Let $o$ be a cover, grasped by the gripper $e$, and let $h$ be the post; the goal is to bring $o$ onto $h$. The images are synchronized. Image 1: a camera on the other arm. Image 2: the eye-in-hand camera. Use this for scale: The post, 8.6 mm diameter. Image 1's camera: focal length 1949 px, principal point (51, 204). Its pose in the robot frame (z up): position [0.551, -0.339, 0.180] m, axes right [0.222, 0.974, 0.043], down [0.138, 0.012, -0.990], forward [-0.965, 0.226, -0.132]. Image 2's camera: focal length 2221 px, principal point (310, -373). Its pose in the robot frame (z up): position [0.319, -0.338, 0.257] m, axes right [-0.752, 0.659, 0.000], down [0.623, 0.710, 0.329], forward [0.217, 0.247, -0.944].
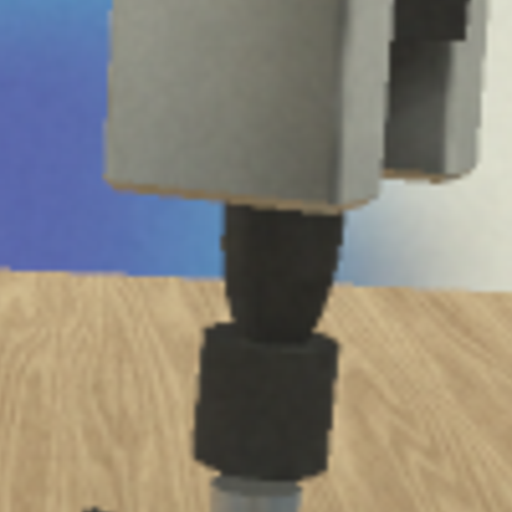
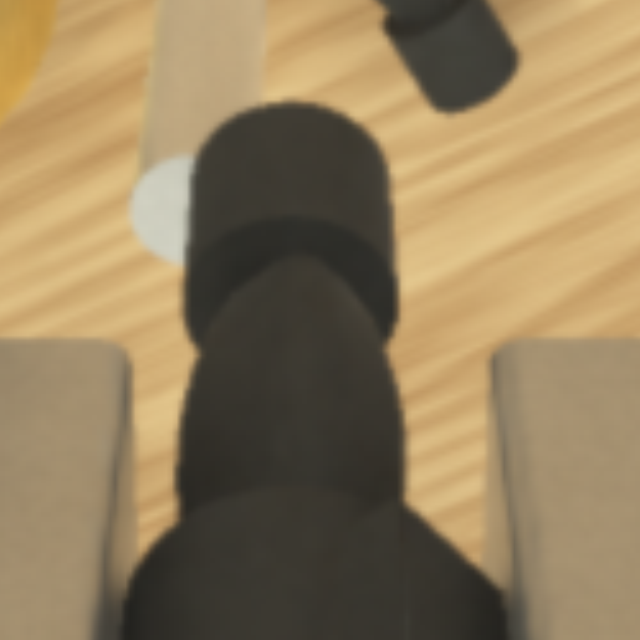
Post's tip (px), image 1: (255, 484)
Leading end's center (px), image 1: (258, 462)
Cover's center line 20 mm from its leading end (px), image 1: (278, 261)
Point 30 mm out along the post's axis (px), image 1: (274, 168)
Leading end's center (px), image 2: (290, 184)
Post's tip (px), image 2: (194, 211)
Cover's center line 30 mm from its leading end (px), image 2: (290, 518)
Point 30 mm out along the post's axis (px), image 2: (167, 533)
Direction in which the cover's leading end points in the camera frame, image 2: [-0.01, -0.36, 0.93]
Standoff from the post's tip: 0 mm
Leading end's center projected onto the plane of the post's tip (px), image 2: (290, 180)
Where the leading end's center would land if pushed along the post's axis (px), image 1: (258, 466)
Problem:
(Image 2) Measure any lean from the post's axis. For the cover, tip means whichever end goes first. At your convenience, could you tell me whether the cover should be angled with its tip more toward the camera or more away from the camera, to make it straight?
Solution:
Away
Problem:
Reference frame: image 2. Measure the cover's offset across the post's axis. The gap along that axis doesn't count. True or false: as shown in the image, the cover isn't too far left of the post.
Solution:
True
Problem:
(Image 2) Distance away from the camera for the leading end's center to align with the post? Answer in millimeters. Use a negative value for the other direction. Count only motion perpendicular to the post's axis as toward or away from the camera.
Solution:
3
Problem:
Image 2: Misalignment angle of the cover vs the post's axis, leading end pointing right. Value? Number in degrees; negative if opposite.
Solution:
-0.6
